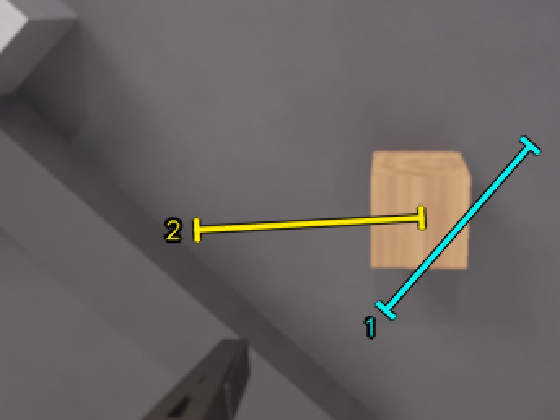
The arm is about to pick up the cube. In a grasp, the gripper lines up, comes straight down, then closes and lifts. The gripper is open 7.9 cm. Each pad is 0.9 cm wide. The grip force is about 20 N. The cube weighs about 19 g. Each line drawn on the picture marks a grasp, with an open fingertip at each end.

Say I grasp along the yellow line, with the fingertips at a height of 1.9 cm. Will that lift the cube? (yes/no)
no
